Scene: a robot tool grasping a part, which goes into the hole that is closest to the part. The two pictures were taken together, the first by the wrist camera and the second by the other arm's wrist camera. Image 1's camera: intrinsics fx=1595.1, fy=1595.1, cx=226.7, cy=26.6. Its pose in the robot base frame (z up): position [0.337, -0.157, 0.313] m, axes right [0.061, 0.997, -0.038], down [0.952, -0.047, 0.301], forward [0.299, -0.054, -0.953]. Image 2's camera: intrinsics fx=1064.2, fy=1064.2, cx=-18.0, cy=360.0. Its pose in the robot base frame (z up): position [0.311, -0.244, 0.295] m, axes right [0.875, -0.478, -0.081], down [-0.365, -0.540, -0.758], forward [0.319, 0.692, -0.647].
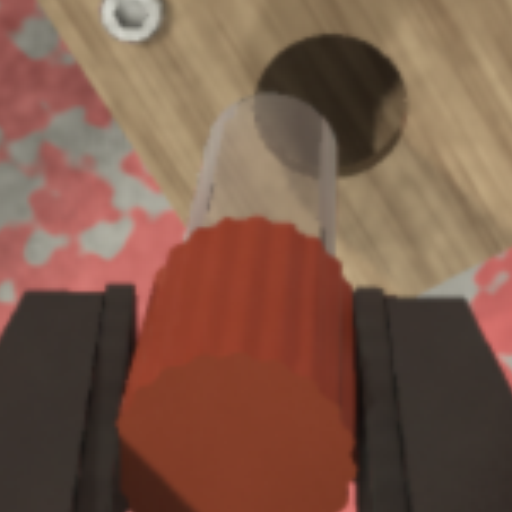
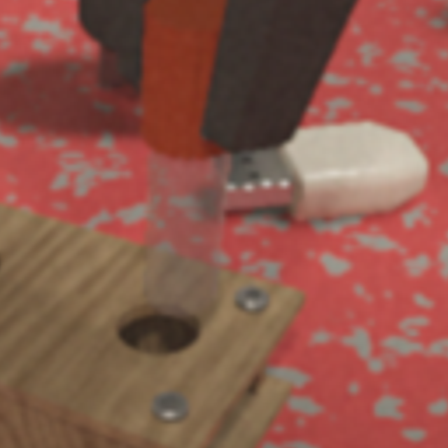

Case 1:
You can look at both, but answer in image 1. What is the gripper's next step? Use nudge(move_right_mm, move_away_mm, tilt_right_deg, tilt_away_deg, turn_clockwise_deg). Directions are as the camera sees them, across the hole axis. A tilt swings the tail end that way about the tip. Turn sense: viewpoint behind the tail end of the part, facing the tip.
nudge(4.1, 0.0, 2, 0, 0)
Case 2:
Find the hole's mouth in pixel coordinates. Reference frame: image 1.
(330, 107)
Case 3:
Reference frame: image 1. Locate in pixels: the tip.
(272, 150)
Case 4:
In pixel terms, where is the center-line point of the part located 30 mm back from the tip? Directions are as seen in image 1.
(243, 381)
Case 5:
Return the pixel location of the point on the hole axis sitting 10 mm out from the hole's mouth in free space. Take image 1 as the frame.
(334, 161)
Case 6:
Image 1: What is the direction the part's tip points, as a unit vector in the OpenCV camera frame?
[0.07, -0.30, 0.95]
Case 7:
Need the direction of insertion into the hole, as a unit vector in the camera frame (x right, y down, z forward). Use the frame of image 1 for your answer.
[0.04, -0.30, 0.95]
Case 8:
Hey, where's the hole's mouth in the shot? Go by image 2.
(158, 327)
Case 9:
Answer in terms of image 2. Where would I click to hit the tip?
(179, 295)
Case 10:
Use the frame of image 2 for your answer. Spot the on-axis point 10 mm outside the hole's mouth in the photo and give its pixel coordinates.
(160, 265)
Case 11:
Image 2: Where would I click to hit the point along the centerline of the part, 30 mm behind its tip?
(195, 71)
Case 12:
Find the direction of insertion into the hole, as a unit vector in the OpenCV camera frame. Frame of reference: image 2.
[0.08, 0.76, 0.65]
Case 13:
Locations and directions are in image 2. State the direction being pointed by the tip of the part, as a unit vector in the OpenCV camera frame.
[0.07, 0.74, 0.67]
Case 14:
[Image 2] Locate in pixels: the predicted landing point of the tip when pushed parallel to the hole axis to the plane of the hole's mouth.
(176, 344)
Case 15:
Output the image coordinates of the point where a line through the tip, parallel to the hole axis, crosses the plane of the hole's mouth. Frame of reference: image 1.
(273, 108)
